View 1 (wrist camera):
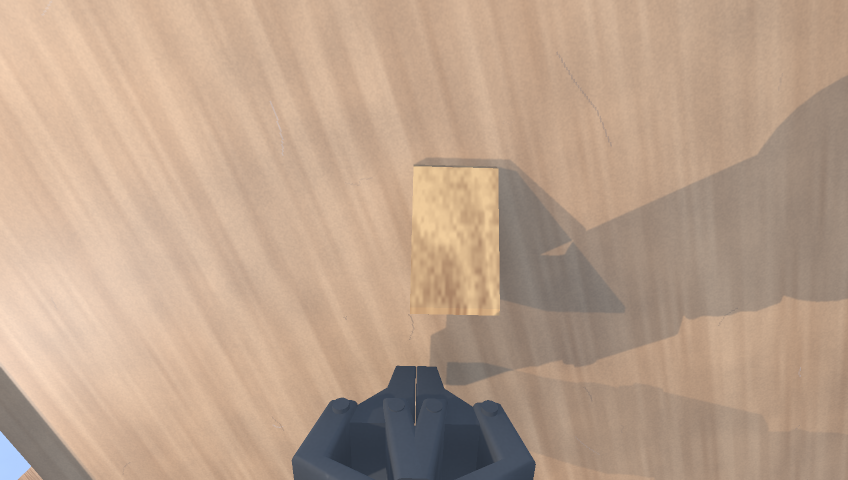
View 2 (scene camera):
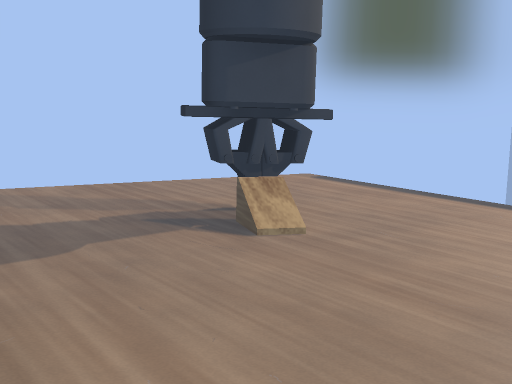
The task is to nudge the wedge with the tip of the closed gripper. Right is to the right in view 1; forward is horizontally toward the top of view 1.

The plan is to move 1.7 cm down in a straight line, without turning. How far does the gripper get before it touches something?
About 1.0 cm
